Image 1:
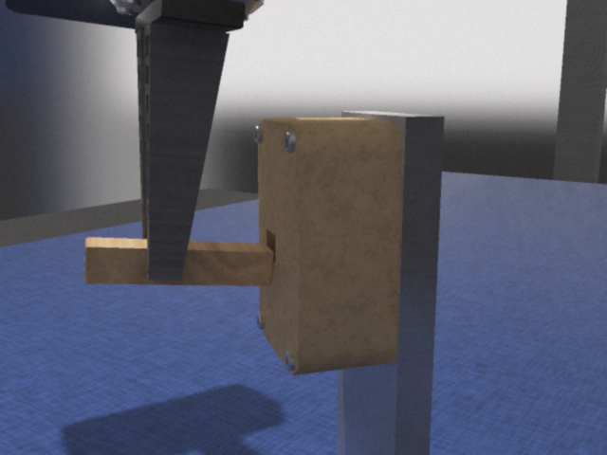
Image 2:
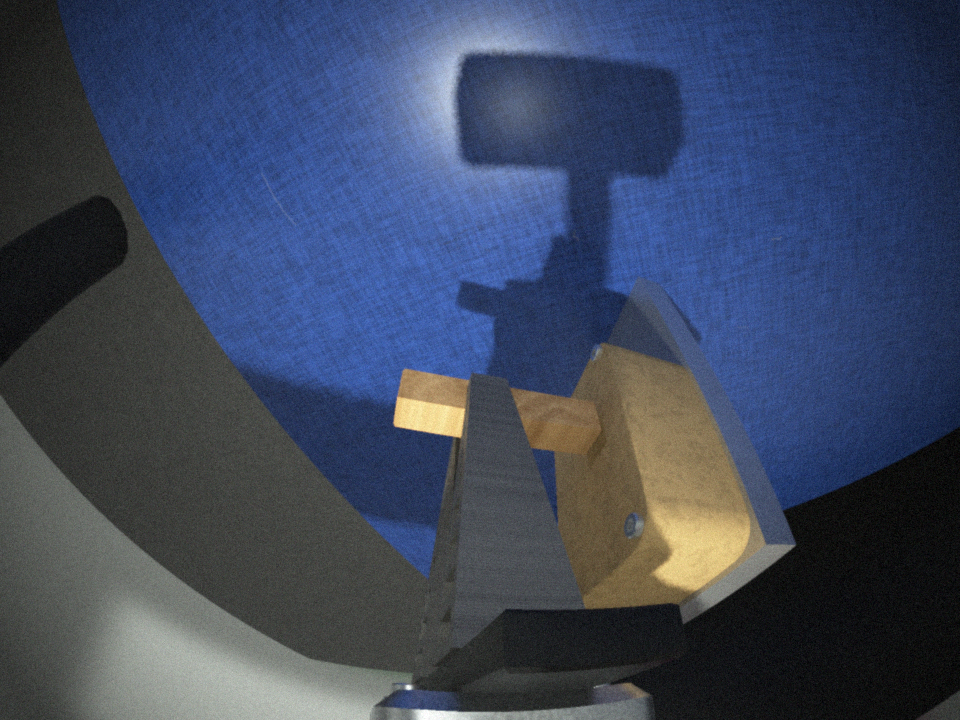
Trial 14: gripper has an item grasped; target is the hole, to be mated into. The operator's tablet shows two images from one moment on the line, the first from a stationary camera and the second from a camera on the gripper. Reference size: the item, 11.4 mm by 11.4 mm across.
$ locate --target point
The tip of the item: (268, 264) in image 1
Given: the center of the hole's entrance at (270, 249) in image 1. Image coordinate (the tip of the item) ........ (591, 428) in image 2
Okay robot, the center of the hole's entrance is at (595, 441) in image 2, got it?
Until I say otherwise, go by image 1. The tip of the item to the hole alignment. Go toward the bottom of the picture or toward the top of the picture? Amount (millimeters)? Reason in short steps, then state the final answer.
Tip at (268, 264), hole at (270, 249)
Gap along the axis ≈ 0.7 mm
Pushed straight in, it lands at (270, 264)
Its miss has a component of 14.9 px toward the bottom of the picture
Scale that way ≈ 3.05 px/mm
Offset = 14.9 / 3.05 = 4.9 mm
So: 4.9 mm up

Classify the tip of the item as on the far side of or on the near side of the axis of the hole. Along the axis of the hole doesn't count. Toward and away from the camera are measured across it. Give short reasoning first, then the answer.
Image 1: tip at (268, 264), hole at (270, 249)
Image 2: tip at (591, 428), hole at (595, 441)
Let g be the gap along the axis, d the offset away from image 1's camera, and s the offset downward in image 1
s ≈ 4.9 mm
In image 1 it looks 1.0 mm out along the axis: 0.97 g + 0.24 d = 1.0
In image 2 it looks -3.5 mm across the axis (down is positive): -0.88 d - 0.48 s = -3.5
Solving: g = 0.7 mm, d = 1.3 mm
So: far side

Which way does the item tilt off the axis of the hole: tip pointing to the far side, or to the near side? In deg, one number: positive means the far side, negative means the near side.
2

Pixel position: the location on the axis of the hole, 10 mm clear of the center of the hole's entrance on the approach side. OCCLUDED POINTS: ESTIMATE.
(240, 251)

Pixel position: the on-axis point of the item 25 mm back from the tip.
(192, 262)

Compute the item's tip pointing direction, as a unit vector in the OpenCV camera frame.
[0.95, 0.04, 0.31]

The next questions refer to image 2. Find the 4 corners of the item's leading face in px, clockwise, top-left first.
(595, 404), (602, 430), (587, 452), (581, 427)

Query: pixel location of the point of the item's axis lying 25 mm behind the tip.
(512, 416)

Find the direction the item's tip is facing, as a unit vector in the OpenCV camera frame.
[0.97, 0.18, 0.15]

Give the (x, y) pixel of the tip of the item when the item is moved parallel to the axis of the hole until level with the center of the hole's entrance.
(593, 429)
